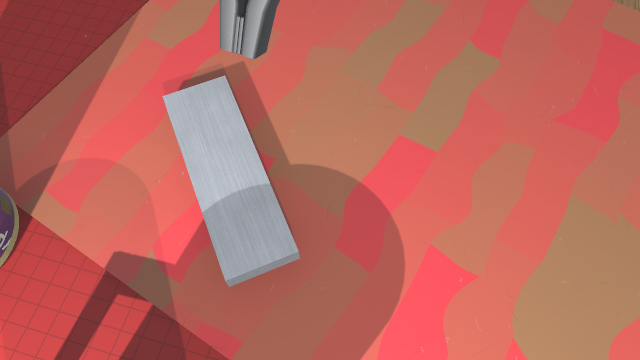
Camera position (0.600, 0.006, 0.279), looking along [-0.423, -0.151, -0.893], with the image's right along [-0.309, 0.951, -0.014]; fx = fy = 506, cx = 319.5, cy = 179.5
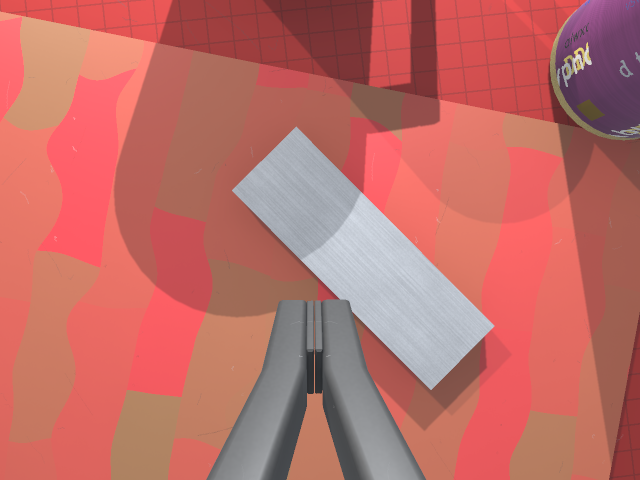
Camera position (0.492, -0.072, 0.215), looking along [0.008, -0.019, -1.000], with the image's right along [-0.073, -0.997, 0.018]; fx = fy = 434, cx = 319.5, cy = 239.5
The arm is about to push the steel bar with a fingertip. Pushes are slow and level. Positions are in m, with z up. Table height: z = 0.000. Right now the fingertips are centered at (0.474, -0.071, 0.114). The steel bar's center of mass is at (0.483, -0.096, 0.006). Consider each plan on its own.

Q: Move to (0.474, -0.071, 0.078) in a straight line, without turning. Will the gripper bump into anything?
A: No

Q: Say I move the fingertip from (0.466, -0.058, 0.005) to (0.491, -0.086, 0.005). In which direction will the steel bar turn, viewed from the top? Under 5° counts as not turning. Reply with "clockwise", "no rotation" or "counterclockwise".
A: clockwise

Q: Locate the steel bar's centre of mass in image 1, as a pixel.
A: (226, 172)

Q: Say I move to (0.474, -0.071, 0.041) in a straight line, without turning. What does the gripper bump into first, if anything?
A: Nothing

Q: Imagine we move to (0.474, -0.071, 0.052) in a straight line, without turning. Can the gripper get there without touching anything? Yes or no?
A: Yes

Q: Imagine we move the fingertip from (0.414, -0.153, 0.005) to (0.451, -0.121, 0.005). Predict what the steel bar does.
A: It slides along with almost no turn.

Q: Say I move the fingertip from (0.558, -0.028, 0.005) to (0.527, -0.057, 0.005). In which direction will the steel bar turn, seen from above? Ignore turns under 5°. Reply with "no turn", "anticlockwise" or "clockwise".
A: no turn

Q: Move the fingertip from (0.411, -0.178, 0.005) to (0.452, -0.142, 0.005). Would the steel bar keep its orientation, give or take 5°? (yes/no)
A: yes
